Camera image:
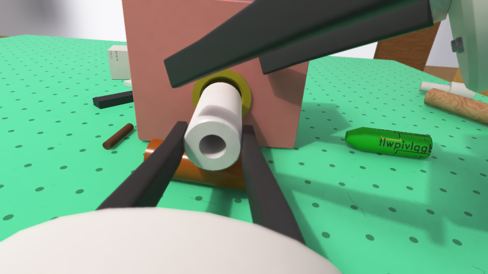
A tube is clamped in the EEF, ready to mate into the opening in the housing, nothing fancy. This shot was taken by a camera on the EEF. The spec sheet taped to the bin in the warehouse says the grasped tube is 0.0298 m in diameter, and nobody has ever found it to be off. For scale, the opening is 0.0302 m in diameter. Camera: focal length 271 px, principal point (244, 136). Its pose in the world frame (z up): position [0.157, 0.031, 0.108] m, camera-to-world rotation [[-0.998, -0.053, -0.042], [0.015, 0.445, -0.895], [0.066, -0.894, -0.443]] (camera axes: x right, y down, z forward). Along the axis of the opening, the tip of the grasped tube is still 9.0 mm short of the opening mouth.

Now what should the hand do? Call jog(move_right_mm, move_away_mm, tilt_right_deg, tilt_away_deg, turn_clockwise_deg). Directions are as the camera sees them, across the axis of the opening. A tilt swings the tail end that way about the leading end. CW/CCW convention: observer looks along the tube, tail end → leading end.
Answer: jog(0.0, -0.2, 0, 0, 0)

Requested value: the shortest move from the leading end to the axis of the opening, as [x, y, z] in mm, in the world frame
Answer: [0.0, 0.0, 0.2]

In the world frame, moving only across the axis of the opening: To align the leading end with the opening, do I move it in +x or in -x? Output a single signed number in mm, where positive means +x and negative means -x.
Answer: 0.0

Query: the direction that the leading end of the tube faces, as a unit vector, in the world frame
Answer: [0.00, -1.00, 0.00]

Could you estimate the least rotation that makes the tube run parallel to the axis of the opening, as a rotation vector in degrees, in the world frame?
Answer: [0, 0, 0]
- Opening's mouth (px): (221, 98)
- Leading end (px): (221, 102)
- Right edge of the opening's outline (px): (241, 102)
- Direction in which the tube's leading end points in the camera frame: [-0.01, -0.45, 0.90]
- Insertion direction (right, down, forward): [-0.01, -0.45, 0.90]
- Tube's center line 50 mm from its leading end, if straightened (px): (215, 132)
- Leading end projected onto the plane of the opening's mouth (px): (221, 98)
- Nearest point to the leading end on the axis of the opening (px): (221, 102)
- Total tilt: 0.1 degrees
